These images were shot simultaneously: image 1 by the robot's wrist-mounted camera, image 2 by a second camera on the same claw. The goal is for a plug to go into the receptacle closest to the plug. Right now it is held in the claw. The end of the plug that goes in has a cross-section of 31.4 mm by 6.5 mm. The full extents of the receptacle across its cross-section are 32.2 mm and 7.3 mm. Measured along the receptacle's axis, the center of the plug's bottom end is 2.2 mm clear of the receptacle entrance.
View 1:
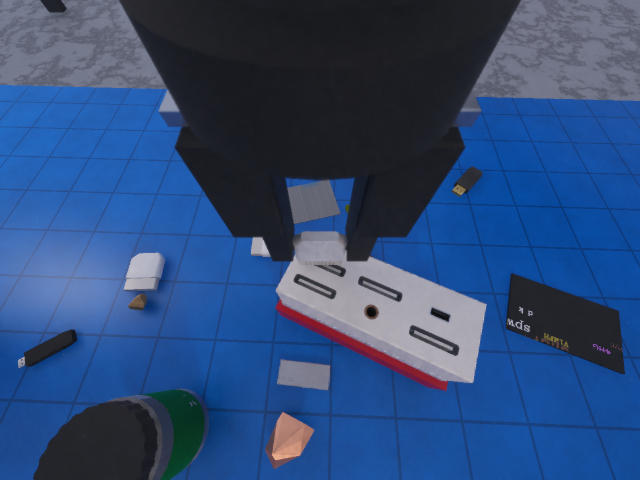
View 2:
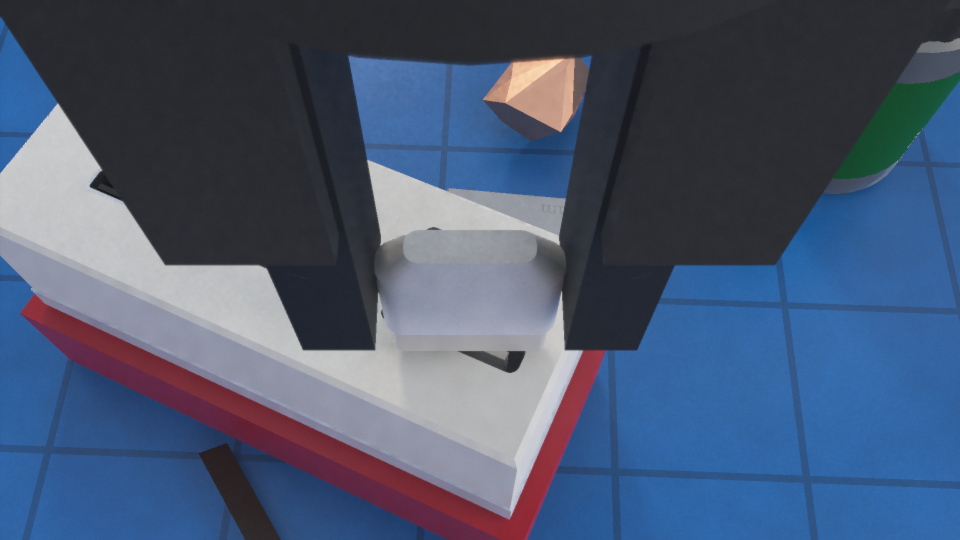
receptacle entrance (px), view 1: (325, 264)
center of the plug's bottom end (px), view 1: (320, 261)
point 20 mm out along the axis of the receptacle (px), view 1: (325, 254)
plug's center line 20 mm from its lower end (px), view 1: (320, 249)
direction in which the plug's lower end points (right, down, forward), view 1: [0.00, 0.45, 0.89]
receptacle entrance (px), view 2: (452, 331)
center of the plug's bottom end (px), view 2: (470, 336)
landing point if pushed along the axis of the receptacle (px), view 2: (470, 341)
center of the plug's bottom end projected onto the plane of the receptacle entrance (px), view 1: (320, 262)
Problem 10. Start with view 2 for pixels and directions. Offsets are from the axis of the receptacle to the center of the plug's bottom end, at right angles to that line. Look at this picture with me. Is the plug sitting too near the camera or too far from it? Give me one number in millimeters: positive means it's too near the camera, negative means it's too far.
+2.3 mm
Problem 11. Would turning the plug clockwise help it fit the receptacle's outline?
Yes.
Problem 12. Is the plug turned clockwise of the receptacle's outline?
No.
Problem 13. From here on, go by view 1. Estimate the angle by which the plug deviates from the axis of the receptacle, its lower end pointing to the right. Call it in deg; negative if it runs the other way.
0
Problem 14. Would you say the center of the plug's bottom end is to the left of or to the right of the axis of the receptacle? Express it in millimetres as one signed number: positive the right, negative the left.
-3.8
